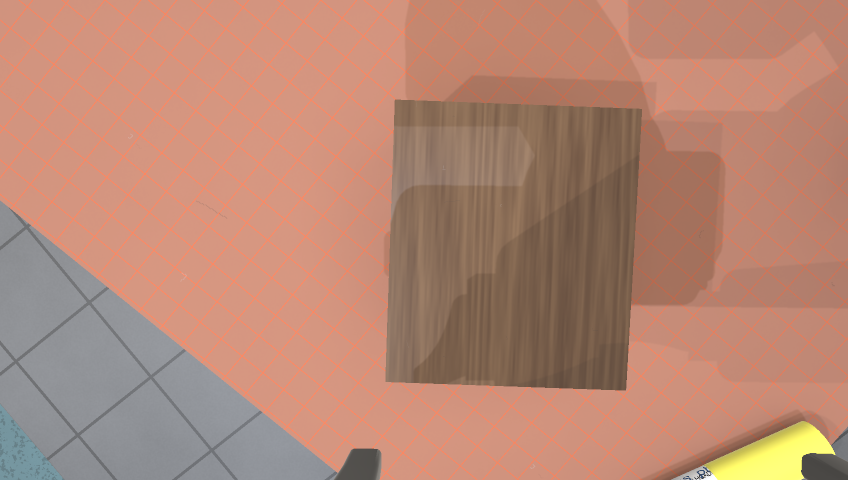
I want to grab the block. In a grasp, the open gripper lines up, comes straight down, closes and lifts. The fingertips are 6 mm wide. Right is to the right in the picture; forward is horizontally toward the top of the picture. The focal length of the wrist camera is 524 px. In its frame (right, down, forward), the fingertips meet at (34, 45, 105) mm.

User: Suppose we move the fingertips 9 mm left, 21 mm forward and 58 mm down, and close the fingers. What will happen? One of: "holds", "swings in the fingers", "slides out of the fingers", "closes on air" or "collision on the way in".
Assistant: holds

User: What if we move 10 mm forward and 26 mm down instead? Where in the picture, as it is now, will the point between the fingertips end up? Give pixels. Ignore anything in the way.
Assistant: (557, 375)

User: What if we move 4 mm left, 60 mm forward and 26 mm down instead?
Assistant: (546, 172)

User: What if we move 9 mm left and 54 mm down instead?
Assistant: (504, 378)

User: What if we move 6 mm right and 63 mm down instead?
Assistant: (547, 369)
